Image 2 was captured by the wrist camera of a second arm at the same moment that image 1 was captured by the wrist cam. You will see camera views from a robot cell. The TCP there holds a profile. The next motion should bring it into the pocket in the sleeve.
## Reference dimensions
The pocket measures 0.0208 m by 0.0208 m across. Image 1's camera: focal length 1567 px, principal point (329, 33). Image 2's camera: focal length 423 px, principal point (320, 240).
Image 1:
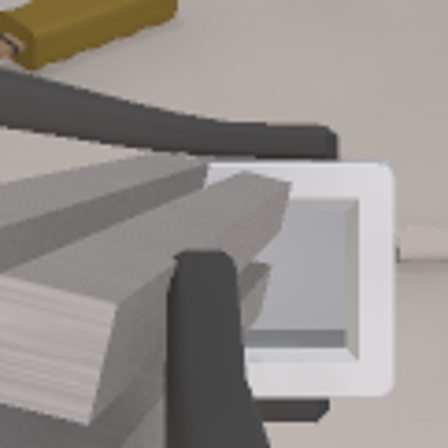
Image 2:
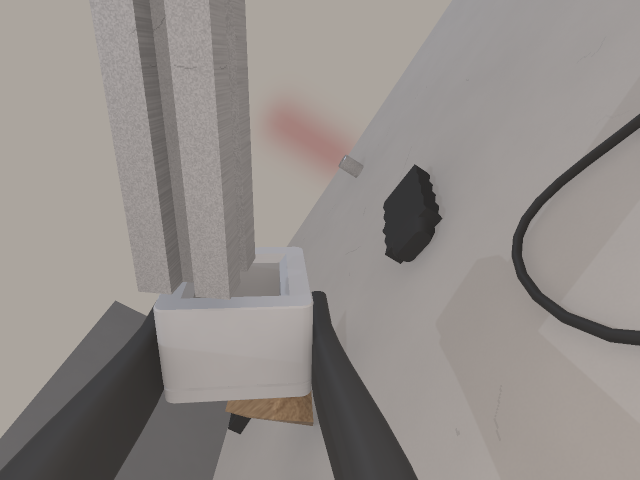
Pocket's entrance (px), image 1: (277, 280)
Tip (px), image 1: (211, 231)
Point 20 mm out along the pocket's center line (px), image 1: (270, 298)
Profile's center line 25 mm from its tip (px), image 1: (187, 247)
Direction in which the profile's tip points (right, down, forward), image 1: [0.05, 0.04, 1.00]
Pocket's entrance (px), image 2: (239, 273)
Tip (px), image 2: (201, 273)
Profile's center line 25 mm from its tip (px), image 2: (191, 166)
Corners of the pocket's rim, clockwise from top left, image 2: (204, 257), (279, 256), (280, 291), (191, 294)
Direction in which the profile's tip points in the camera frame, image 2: [-0.02, 0.92, 0.40]
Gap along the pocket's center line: 4.9 mm
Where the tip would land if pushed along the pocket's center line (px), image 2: (203, 292)
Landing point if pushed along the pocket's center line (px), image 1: (214, 229)

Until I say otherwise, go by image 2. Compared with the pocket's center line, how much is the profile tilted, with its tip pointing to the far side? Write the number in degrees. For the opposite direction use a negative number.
2

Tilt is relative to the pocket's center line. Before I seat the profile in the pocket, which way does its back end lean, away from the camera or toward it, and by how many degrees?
Toward the camera, by 2 degrees.

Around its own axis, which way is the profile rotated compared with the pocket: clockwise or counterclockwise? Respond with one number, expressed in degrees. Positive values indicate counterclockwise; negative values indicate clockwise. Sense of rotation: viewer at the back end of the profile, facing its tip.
-13

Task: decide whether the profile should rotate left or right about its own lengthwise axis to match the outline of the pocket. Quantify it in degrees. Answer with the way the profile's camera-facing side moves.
13° right

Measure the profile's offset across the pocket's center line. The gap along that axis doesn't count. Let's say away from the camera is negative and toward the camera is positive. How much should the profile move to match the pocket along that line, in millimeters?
-8.6 mm

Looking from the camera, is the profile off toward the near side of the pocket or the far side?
Near side

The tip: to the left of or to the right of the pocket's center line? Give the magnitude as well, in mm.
9.0 mm left

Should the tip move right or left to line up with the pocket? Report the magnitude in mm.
9.0 mm right

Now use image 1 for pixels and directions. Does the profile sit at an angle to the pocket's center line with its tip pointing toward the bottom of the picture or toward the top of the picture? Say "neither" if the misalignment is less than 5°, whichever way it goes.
neither
